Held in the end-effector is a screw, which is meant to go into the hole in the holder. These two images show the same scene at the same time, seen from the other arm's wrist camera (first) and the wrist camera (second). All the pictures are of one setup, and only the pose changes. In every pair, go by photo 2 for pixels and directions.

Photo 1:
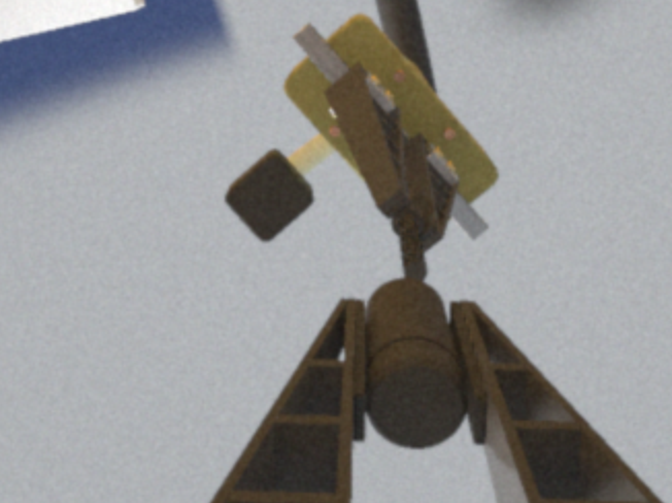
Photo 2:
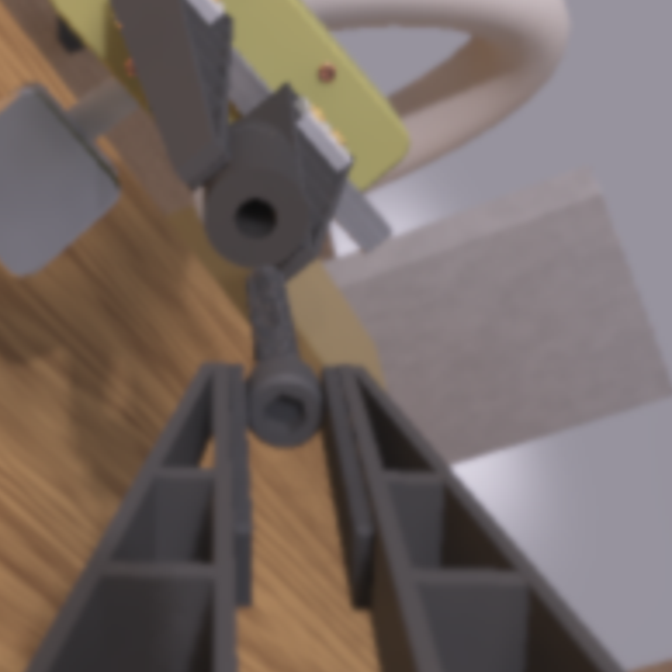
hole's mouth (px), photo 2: [256, 218]
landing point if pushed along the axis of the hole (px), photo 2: [260, 241]

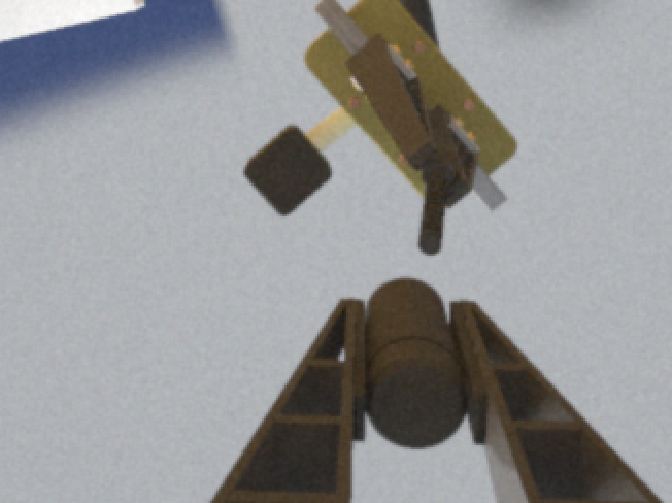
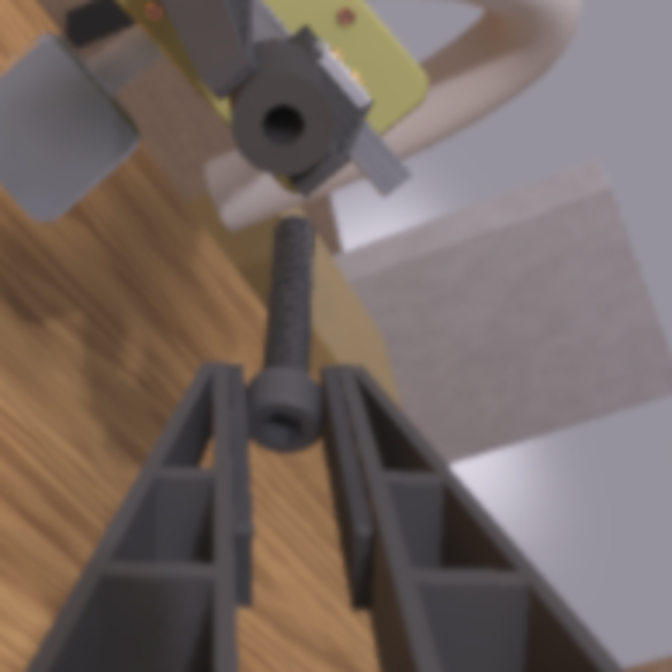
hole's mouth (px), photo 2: [283, 125]
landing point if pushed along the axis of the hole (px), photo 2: [284, 179]

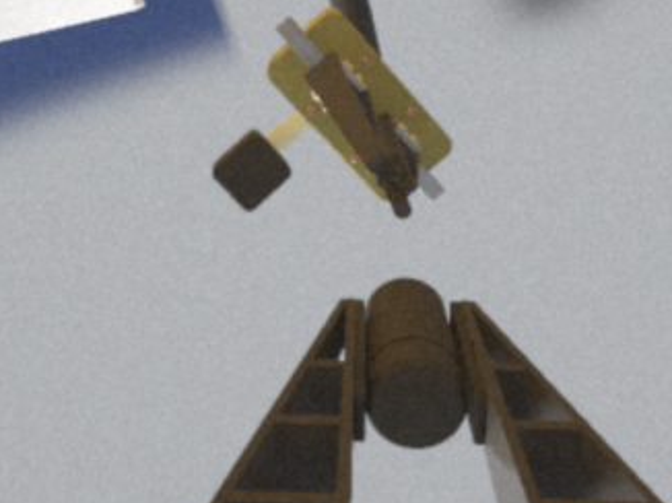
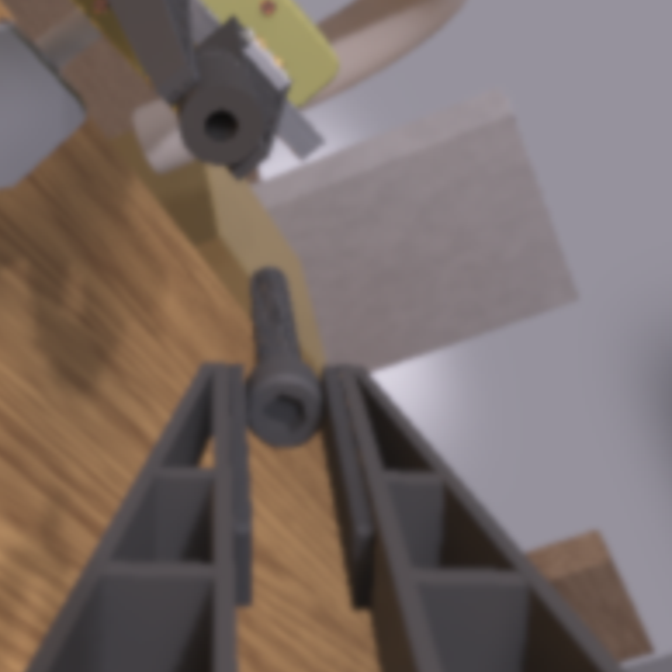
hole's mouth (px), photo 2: [221, 126]
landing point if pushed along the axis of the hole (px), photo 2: [229, 138]
